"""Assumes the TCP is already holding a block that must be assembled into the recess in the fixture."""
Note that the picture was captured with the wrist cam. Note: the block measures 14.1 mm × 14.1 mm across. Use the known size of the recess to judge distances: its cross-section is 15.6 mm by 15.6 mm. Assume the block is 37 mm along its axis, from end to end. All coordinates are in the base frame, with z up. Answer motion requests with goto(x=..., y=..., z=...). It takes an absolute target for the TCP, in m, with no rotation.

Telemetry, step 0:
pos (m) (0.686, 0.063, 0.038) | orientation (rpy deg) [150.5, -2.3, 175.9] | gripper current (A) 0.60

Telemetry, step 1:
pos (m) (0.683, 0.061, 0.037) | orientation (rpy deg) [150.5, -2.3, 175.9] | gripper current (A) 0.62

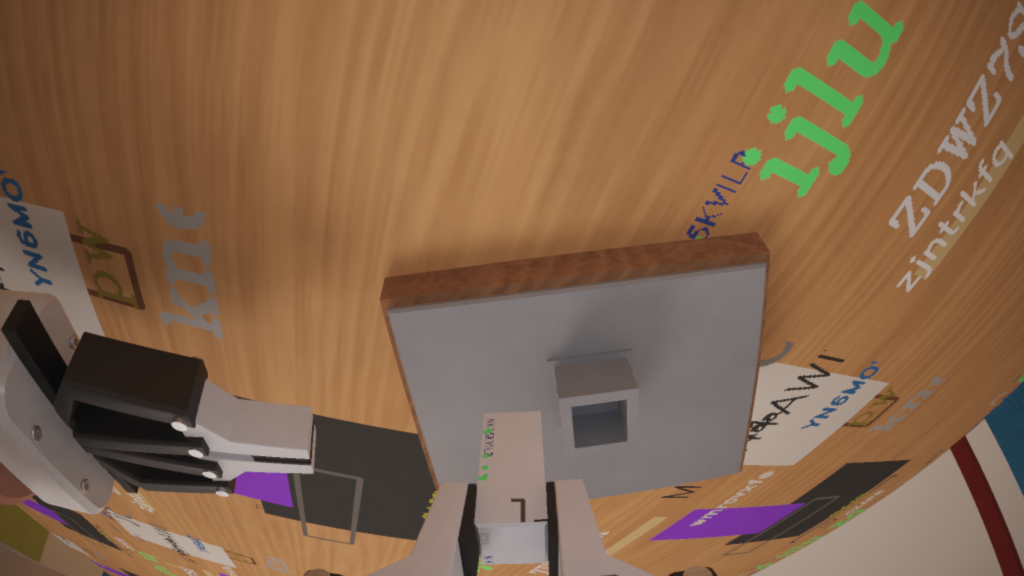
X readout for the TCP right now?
0.683 m

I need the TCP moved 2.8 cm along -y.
goto(x=0.683, y=0.033, z=0.037)
